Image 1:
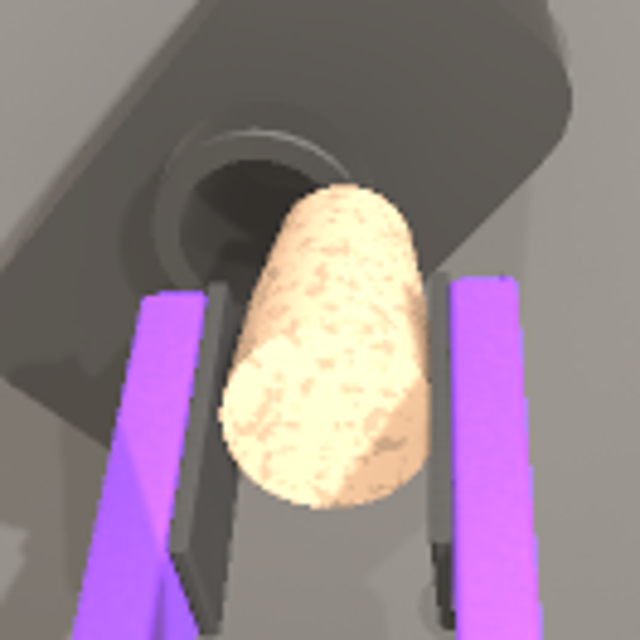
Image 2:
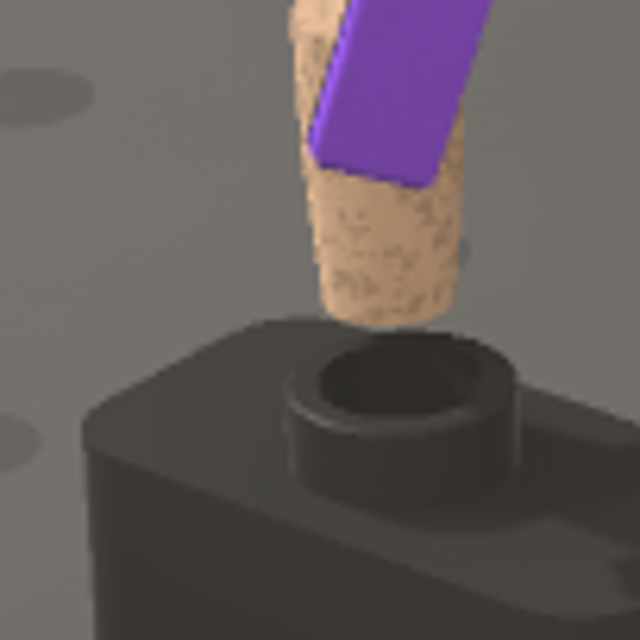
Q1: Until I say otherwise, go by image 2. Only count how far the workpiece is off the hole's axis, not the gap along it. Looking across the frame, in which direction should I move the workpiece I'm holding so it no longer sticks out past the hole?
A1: To the right.
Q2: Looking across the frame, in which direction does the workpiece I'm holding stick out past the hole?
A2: To the left.
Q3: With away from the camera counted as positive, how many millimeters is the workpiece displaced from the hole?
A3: 8 mm
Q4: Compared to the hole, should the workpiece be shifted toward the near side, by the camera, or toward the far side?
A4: Toward the near side, 8 mm.
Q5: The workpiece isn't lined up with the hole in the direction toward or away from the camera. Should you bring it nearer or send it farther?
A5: Nearer
